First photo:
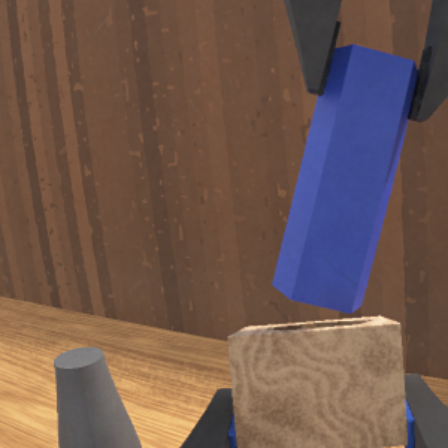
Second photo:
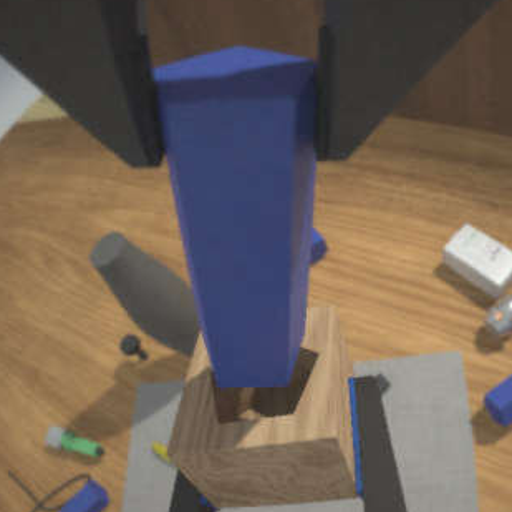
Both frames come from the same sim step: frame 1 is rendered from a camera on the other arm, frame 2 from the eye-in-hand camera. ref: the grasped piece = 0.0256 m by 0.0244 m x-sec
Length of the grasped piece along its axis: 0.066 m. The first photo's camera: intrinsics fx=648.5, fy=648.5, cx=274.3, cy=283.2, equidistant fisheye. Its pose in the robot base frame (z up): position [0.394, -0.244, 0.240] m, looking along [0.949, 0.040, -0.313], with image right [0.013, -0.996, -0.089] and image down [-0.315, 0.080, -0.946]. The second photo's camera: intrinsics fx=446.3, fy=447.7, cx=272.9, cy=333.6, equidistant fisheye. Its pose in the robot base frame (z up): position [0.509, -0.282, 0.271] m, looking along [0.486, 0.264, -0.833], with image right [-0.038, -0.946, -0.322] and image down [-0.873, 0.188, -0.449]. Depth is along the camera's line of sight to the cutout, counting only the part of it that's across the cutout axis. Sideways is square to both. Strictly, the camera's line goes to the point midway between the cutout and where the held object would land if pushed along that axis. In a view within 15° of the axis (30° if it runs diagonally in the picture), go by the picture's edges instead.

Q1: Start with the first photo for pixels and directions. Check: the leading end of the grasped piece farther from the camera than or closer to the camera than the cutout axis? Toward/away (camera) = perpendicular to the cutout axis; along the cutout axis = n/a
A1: farther
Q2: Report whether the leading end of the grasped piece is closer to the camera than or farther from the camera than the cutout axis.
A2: farther
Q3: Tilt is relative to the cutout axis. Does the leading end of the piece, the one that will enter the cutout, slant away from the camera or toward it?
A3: away
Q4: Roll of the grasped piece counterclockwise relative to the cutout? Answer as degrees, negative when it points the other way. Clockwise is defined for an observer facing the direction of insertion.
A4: 4
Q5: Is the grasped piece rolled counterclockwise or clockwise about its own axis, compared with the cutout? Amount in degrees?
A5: counterclockwise, 4°
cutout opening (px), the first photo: (319, 325)
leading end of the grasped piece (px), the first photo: (318, 298)
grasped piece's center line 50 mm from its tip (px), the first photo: (363, 117)
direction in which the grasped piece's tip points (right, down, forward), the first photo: [-0.23, 0.96, 0.17]
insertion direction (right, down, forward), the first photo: [0.08, 1.00, -0.02]
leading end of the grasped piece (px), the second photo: (253, 348)
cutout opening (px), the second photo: (260, 377)
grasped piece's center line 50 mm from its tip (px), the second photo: (239, 165)
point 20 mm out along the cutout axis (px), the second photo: (229, 318)
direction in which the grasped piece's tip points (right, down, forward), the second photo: [0.01, 0.61, 0.80]
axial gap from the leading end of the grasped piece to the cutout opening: 7 mm
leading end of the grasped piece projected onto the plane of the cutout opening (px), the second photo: (262, 367)
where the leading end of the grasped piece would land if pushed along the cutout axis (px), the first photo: (320, 324)
